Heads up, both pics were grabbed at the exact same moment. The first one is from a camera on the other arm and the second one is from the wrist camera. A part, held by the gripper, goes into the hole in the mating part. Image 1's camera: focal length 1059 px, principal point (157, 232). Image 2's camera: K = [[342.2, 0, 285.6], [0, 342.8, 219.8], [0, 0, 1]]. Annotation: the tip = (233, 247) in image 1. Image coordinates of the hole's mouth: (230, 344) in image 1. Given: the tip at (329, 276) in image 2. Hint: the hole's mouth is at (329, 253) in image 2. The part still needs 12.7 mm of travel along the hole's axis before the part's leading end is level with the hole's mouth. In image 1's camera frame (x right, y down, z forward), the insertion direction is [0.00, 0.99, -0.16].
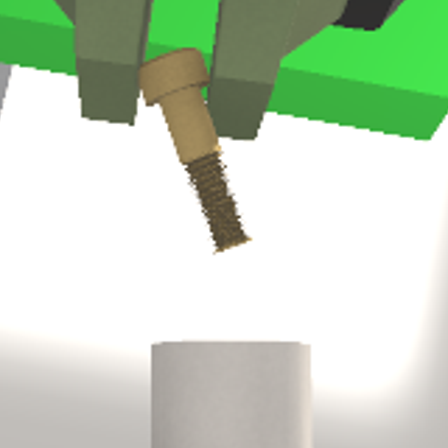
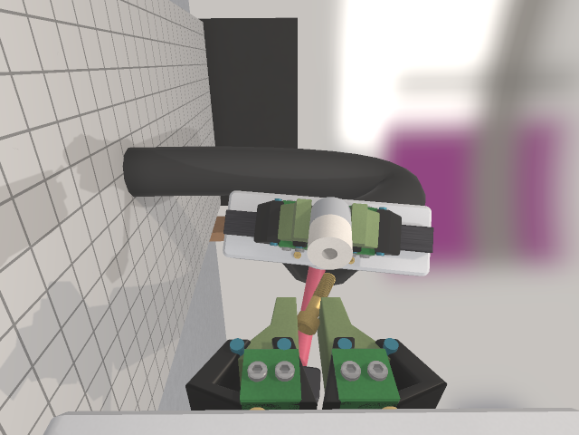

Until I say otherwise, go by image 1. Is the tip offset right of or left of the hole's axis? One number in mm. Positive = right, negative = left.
0.4
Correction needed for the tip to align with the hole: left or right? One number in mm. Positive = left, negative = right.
0.4
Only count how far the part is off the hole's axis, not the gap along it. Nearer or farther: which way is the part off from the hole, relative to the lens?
Nearer
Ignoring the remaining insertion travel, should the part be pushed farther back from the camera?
Yes.
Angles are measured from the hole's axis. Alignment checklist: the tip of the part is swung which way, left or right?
right
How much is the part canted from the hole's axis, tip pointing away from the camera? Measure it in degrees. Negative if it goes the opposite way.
9
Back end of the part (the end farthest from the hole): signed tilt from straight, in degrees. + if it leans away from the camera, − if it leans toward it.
-9°
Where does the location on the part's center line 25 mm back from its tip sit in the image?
(170, 69)
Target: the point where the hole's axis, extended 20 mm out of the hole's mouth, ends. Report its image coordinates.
(229, 195)
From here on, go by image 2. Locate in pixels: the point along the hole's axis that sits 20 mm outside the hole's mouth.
(328, 288)
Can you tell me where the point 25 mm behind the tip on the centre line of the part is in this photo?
(305, 325)
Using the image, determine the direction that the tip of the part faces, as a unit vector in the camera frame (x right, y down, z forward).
[0.45, -0.66, 0.61]
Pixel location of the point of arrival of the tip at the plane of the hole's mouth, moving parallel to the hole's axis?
(330, 256)
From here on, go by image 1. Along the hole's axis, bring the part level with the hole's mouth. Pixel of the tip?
(233, 344)
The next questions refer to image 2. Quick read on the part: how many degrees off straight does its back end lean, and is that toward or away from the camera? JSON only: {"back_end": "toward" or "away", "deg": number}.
{"back_end": "away", "deg": 6}
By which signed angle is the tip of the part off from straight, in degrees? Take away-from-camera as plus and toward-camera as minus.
-6°
